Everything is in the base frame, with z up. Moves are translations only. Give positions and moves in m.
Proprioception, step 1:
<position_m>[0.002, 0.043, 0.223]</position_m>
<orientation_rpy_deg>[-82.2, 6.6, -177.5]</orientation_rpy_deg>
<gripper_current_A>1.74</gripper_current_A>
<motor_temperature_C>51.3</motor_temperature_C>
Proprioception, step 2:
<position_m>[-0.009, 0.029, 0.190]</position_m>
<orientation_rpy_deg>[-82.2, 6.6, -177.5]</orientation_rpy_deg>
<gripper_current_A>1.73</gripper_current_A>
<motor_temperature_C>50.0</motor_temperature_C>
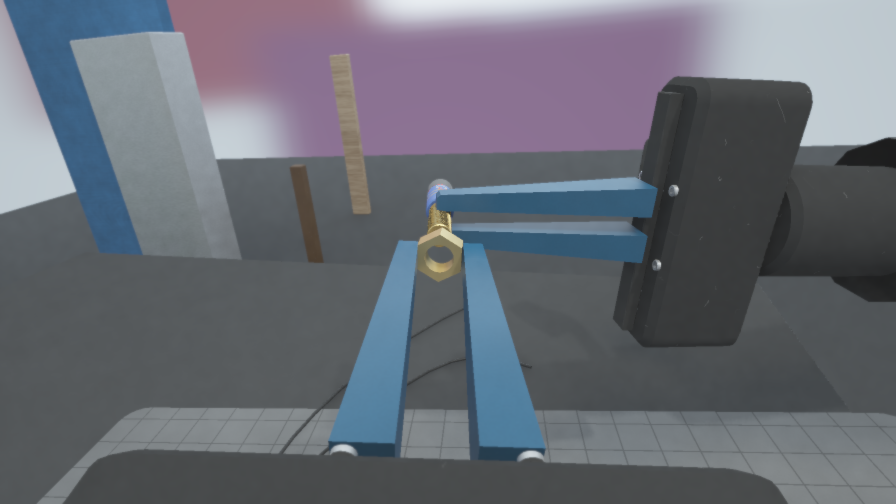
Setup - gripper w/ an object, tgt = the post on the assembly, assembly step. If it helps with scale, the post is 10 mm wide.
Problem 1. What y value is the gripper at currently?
0.029 m

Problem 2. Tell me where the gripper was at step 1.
[0.002, 0.043, 0.223]
